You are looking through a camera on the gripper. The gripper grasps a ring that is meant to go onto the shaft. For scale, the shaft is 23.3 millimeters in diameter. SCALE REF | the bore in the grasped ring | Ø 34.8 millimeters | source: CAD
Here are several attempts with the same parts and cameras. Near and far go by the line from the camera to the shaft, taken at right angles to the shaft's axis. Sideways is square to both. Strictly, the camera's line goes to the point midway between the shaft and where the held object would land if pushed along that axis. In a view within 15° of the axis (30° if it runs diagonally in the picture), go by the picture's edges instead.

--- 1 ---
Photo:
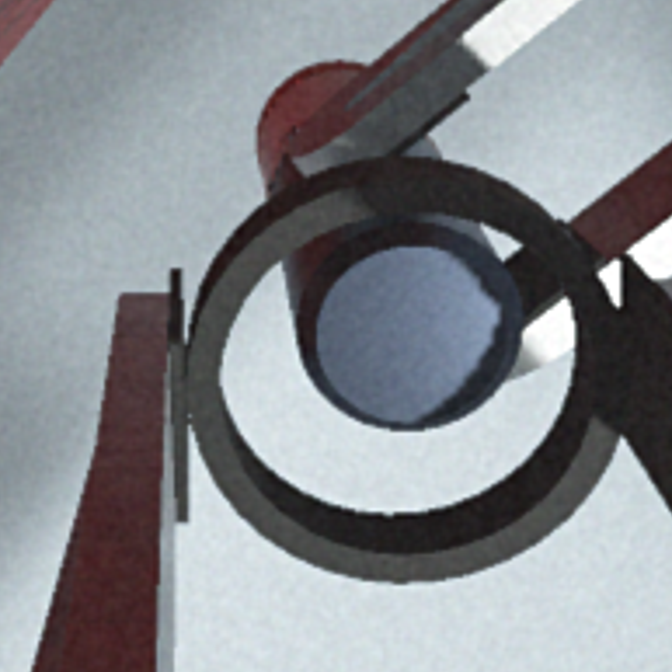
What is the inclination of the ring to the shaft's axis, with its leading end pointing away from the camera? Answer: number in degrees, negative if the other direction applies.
0
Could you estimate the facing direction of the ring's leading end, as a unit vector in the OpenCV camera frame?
[0.09, -0.26, 0.96]
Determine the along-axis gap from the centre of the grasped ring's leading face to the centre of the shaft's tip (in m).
0.005 m

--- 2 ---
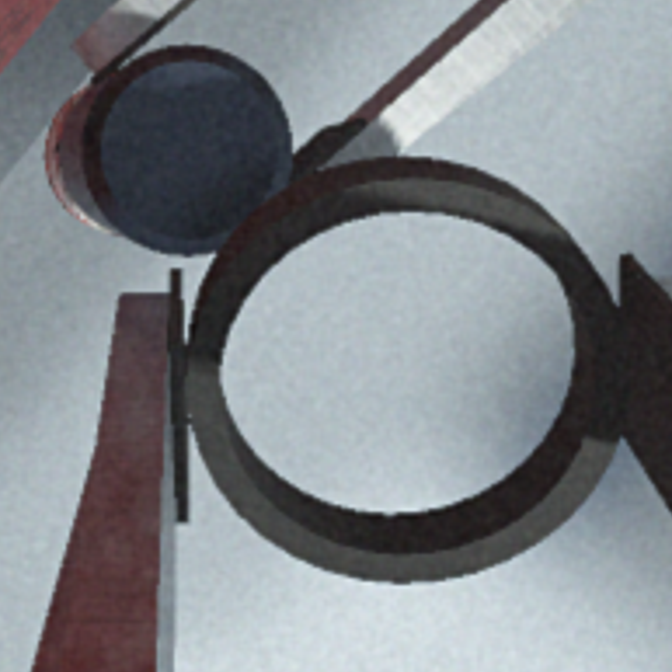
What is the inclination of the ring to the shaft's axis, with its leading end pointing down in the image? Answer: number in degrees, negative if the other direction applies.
-15
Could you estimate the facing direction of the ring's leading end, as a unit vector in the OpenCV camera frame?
[0.09, -0.26, 0.96]
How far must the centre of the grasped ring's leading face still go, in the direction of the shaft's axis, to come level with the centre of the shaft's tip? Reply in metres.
Hard to tell from nearly end-on: roughly 0.009 to 0.027 m. A look from the side would settle it.

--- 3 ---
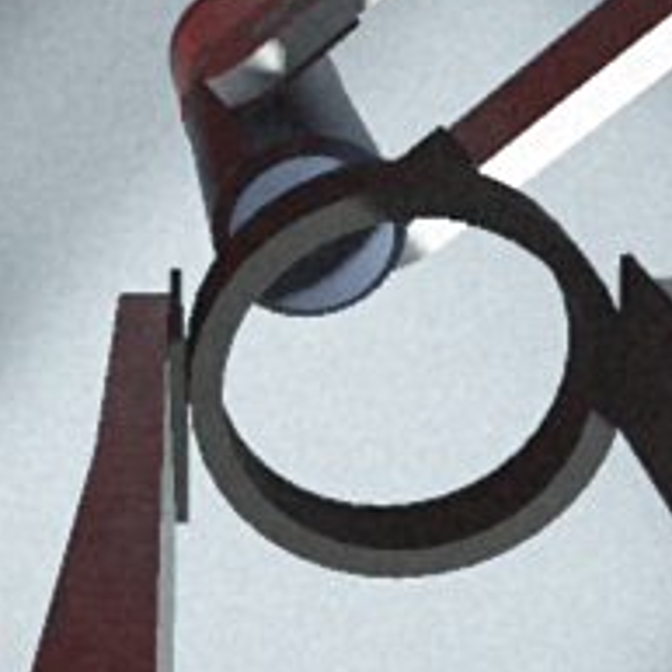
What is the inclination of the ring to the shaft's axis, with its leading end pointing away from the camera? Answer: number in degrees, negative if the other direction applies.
0
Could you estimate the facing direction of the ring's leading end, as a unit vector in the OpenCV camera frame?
[0.02, -0.33, 0.94]
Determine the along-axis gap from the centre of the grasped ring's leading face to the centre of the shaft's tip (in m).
0.030 m

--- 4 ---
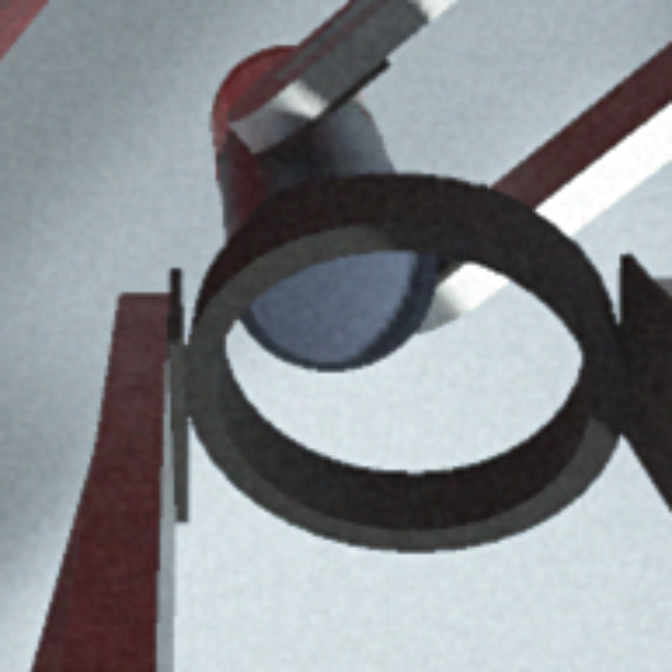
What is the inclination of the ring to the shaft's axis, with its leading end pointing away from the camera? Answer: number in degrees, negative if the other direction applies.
-16
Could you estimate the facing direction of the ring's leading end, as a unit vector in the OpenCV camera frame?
[0.20, -0.54, 0.82]
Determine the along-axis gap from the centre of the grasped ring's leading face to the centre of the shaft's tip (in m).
0.018 m

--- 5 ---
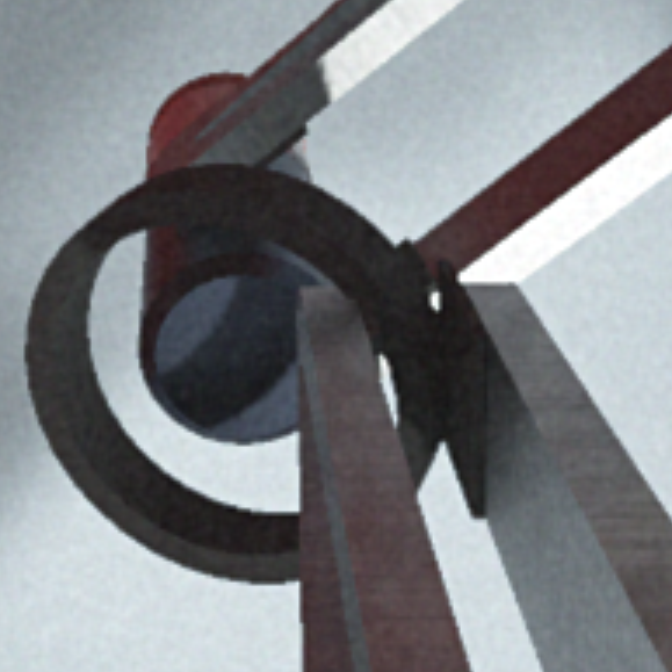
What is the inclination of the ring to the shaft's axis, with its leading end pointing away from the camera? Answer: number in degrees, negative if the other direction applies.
0
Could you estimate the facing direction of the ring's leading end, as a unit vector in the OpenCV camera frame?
[0.44, -0.31, 0.84]
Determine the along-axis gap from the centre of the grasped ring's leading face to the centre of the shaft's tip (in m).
0.013 m

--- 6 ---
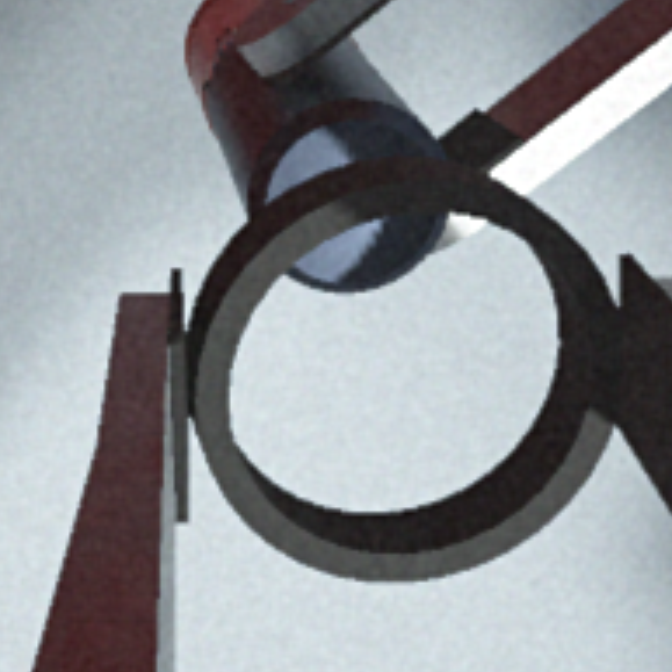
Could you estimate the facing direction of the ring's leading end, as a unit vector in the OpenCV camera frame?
[-0.07, -0.27, 0.96]
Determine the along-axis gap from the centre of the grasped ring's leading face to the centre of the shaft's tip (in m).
0.023 m

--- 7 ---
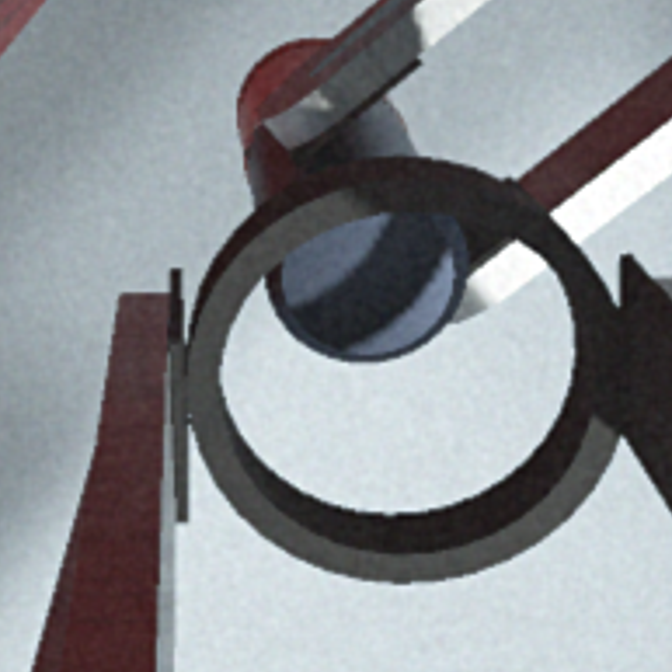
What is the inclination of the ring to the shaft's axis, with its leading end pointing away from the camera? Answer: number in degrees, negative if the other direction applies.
0
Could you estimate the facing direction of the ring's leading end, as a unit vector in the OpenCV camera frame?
[0.09, -0.26, 0.96]
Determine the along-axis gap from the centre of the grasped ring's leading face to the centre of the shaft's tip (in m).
0.024 m

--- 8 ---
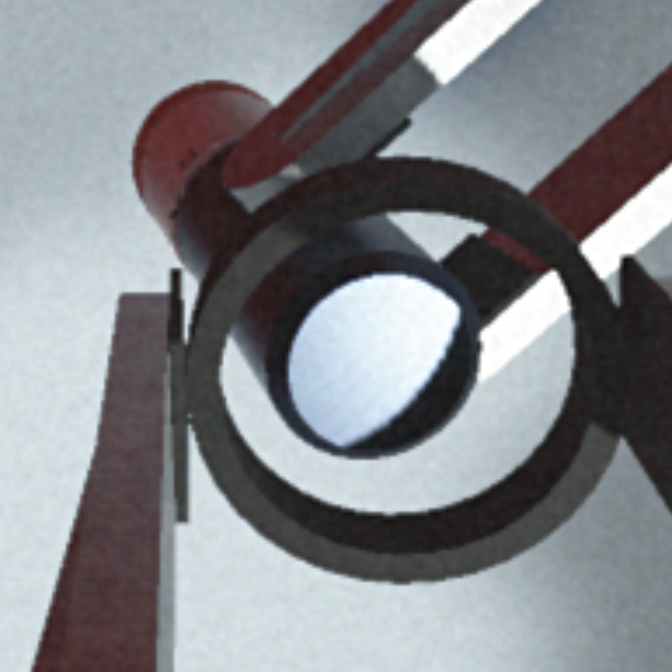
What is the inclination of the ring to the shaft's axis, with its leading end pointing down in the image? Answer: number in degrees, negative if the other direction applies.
0
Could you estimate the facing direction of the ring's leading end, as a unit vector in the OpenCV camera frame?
[0.09, -0.26, 0.96]
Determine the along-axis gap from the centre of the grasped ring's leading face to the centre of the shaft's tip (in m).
0.004 m
